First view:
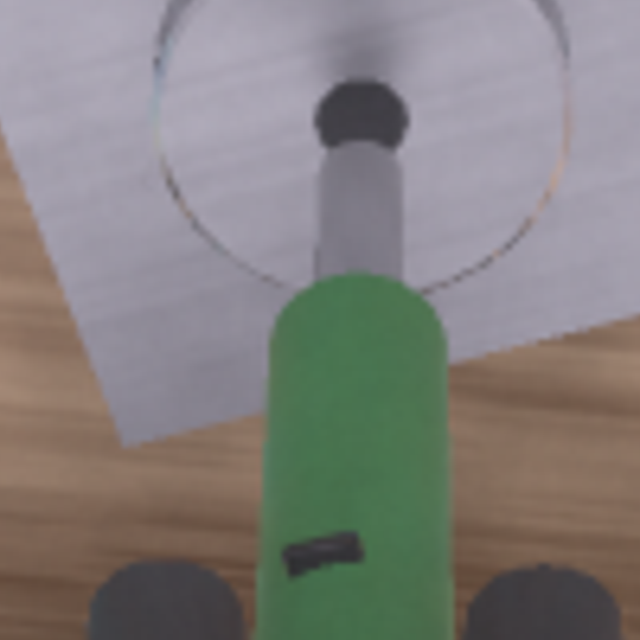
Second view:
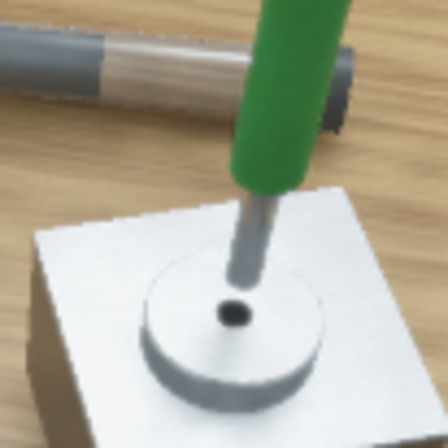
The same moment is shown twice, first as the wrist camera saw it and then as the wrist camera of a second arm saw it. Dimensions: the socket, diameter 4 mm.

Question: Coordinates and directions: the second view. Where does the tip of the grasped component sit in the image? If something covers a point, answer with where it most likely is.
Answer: [242, 278]
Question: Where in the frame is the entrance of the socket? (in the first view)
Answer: [361, 121]
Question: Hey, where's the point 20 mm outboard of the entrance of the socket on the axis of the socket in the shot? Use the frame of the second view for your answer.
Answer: [269, 163]
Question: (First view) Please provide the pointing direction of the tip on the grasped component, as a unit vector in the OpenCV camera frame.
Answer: [0.04, -0.52, 0.85]
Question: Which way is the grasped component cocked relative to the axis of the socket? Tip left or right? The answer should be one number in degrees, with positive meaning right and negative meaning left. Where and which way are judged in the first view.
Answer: 0
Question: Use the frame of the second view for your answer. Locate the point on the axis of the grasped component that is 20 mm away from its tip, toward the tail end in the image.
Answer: [279, 118]
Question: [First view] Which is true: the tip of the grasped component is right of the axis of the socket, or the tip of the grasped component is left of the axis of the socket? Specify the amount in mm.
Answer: 0.0 mm
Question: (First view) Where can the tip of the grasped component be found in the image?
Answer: [360, 177]
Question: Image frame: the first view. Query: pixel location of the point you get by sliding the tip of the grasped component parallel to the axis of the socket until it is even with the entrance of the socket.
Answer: [361, 121]
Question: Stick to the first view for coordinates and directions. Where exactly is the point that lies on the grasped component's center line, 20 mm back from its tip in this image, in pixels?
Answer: [357, 428]
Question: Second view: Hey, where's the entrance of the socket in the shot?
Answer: [234, 313]
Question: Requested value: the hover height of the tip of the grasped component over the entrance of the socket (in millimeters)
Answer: 5.1 mm
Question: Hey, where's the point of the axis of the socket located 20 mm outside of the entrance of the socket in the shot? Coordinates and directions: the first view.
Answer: [358, 359]
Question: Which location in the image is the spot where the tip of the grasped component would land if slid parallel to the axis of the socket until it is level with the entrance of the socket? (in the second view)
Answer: [234, 313]
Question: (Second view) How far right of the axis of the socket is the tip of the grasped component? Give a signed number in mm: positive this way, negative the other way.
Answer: 0.0
